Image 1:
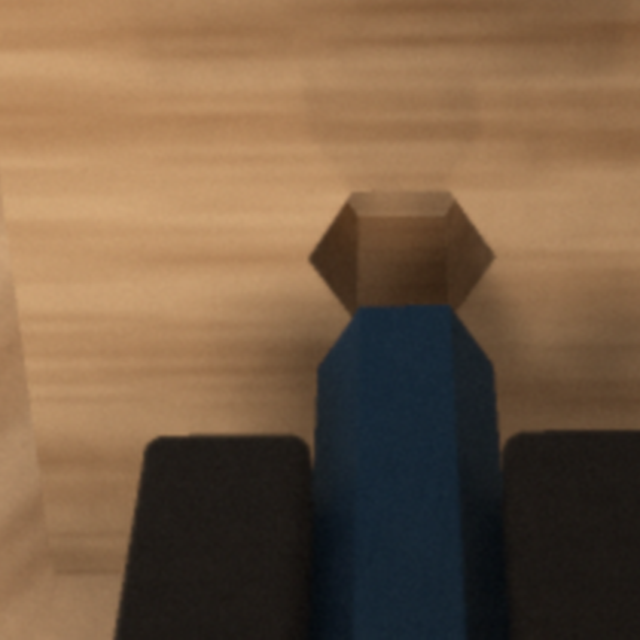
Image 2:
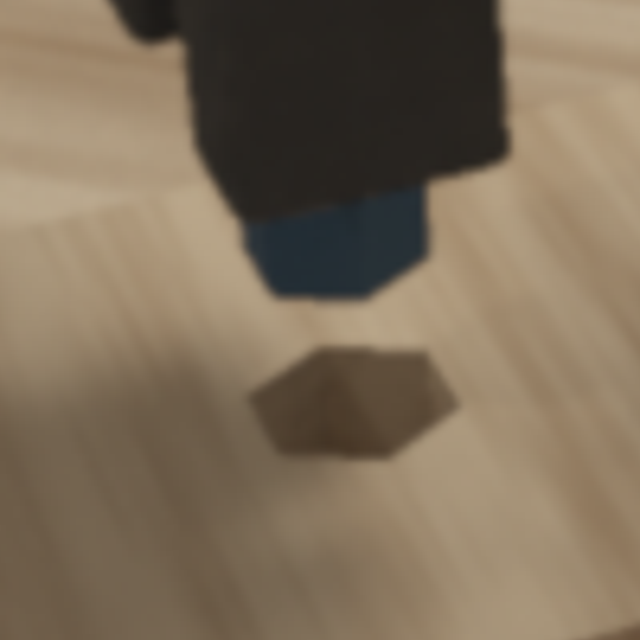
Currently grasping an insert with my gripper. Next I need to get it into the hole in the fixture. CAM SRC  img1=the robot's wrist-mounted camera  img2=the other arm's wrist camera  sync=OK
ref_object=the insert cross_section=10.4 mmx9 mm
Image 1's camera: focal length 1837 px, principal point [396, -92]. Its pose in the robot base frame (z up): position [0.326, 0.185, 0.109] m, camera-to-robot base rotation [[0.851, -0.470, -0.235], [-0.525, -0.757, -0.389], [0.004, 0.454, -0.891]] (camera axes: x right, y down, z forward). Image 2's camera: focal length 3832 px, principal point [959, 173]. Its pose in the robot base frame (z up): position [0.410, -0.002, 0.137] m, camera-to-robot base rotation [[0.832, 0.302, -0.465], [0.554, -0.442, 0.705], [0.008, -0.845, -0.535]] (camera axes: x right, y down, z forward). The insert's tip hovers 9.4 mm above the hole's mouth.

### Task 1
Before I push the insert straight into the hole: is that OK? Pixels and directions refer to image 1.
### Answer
Yes. It's lined up and straight, so guide it straight in.
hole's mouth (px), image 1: [401, 258]
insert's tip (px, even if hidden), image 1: [405, 358]
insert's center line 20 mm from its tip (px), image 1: [409, 629]
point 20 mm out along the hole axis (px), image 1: [404, 488]
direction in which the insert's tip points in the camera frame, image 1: [0.00, -0.45, 0.89]
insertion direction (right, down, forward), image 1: [0.00, -0.45, 0.89]
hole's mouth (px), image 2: [353, 401]
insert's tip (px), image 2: [337, 262]
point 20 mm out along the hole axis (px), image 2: [324, 89]
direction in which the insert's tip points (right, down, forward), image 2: [-0.01, 0.84, 0.54]
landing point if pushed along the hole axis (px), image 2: [351, 404]
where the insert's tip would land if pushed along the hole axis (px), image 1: [404, 260]
